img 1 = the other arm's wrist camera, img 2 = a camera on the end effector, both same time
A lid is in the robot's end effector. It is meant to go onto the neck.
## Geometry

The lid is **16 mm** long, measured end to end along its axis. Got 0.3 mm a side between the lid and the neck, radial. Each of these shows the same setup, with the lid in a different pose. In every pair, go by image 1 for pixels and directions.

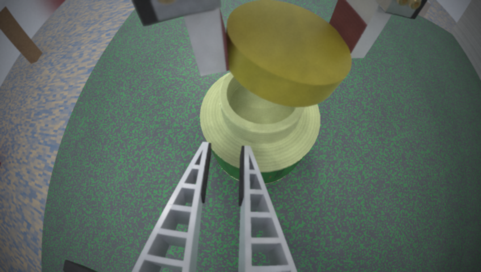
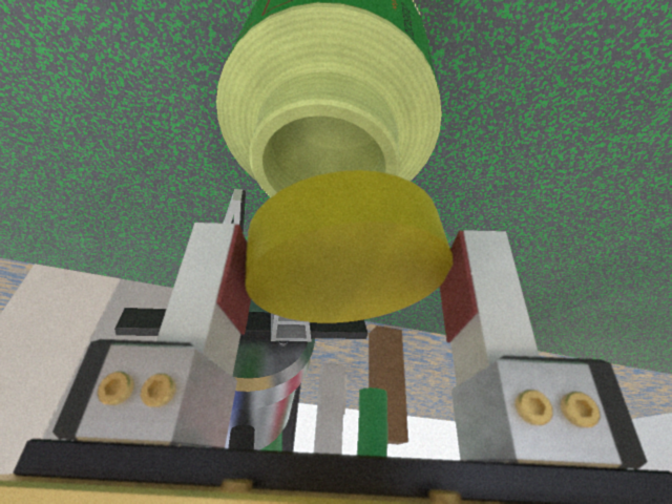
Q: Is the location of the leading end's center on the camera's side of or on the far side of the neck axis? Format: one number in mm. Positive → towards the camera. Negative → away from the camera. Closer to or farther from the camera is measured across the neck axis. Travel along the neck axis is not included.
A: -1.8

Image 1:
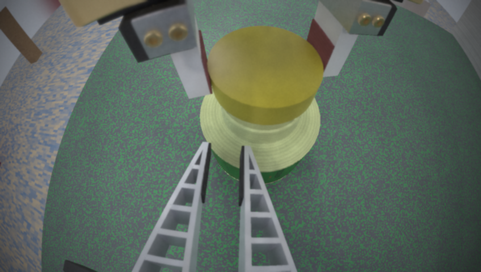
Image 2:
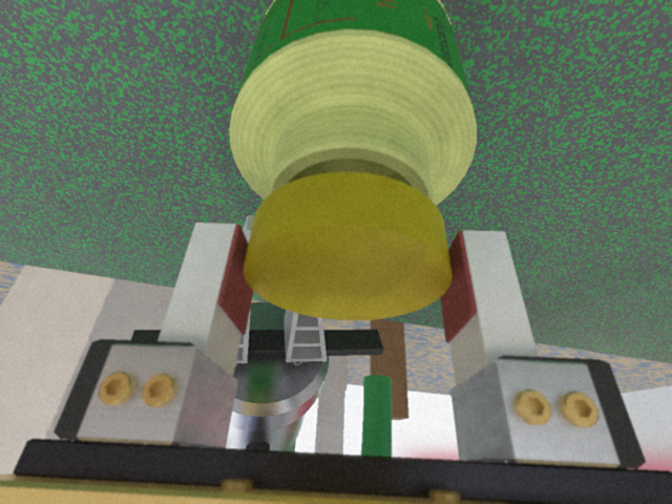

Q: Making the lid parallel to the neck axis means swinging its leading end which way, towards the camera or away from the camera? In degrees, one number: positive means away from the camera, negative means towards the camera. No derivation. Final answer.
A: 0

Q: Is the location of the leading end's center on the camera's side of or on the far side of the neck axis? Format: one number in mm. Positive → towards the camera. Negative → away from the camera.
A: -0.2

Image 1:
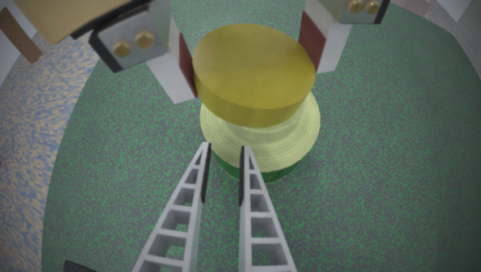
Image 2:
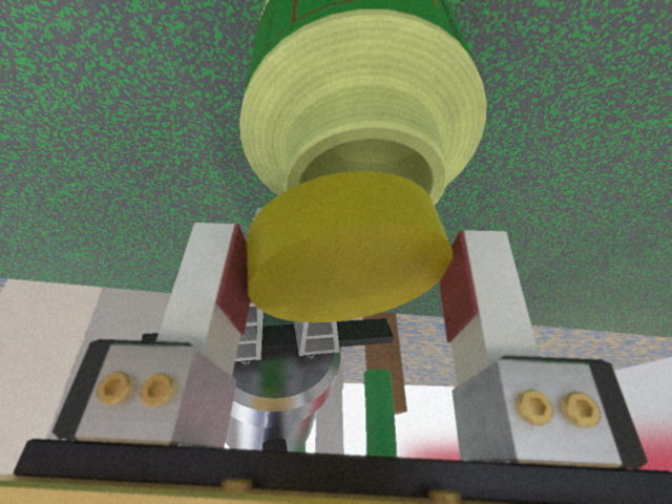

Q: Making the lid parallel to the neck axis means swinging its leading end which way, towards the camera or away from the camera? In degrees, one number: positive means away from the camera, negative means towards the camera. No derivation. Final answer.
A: 2

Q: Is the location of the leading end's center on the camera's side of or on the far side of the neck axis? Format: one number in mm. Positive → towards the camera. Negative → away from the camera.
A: 4.4

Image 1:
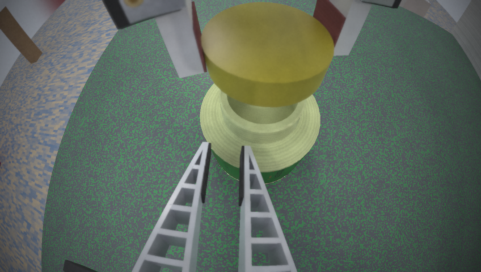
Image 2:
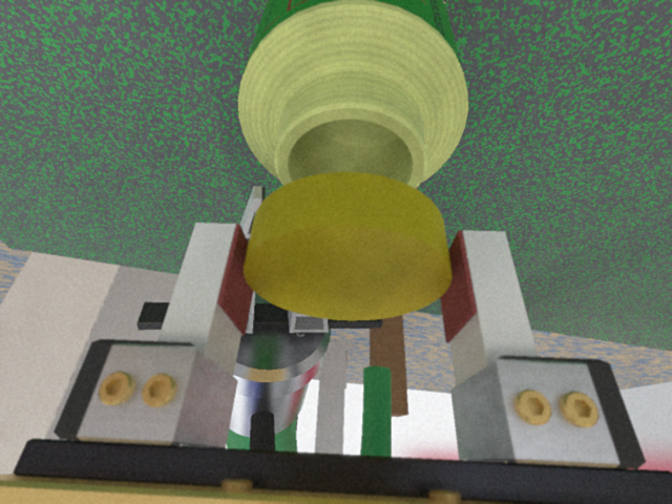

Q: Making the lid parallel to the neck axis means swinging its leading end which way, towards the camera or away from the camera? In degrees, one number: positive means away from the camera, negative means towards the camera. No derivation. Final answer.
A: 0

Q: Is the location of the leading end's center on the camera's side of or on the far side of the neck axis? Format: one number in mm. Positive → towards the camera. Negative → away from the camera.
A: 0.0

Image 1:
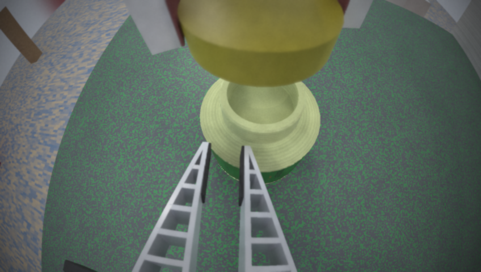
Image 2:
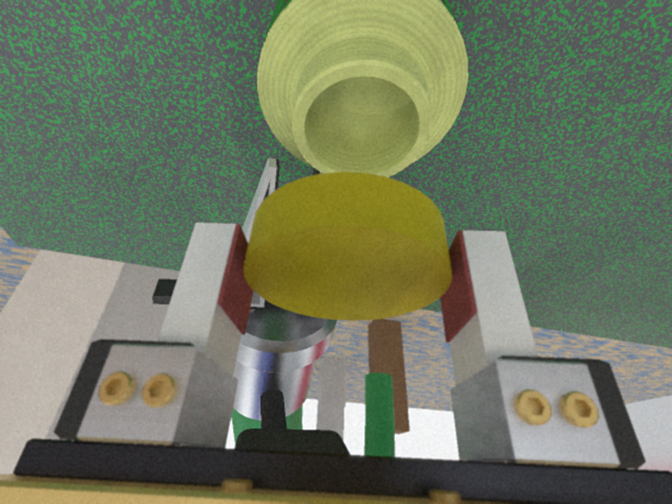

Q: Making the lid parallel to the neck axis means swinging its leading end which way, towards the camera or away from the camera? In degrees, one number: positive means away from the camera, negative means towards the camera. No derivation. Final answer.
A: -3

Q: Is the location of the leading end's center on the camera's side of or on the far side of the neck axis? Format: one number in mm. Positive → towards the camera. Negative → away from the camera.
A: 4.3
